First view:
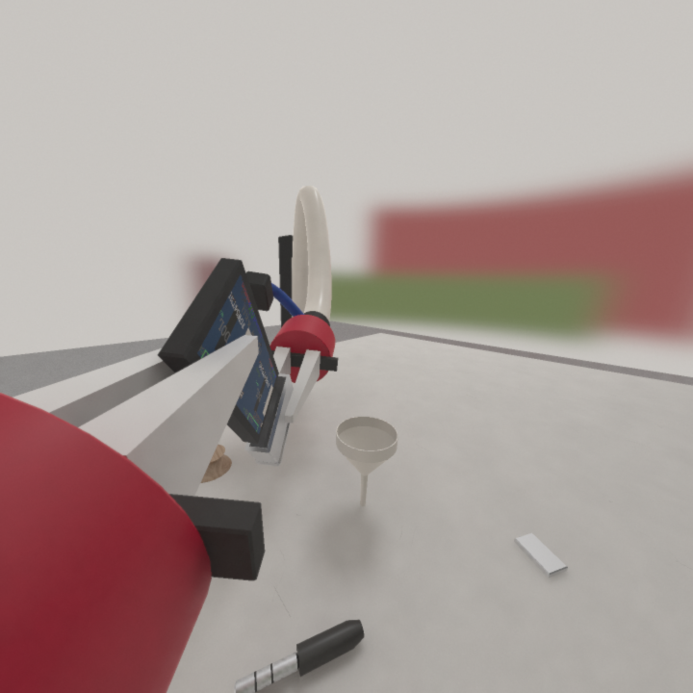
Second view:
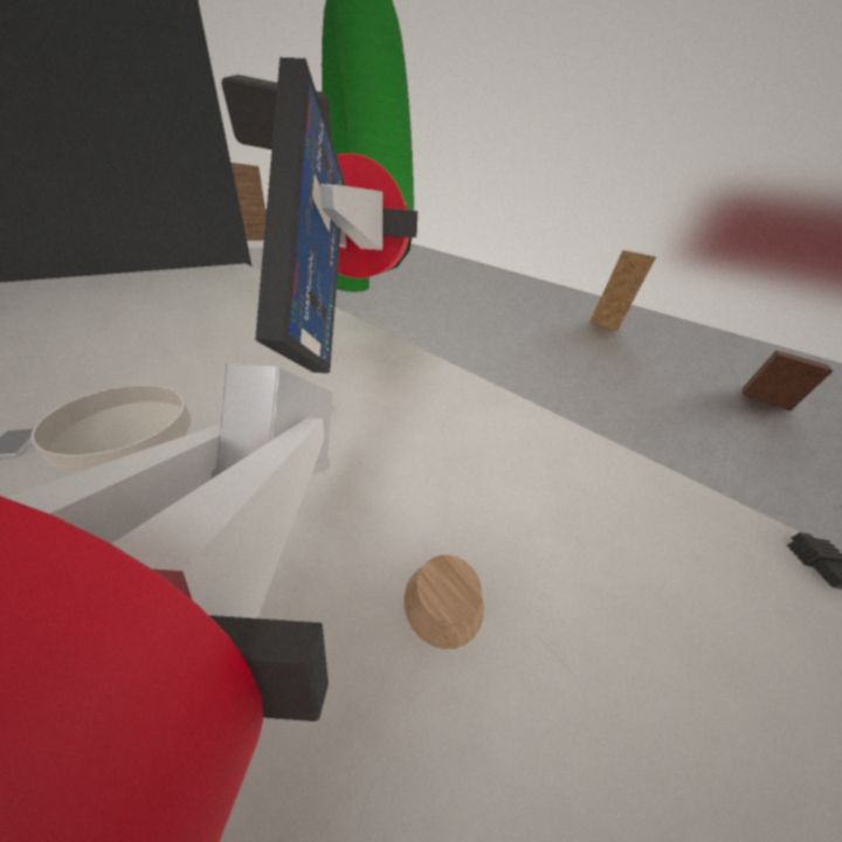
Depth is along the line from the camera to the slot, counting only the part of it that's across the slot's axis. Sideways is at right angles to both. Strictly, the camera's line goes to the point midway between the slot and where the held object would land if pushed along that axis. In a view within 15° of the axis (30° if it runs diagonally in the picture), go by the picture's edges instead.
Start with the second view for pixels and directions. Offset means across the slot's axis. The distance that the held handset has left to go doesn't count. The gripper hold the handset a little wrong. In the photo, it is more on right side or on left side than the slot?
Right side
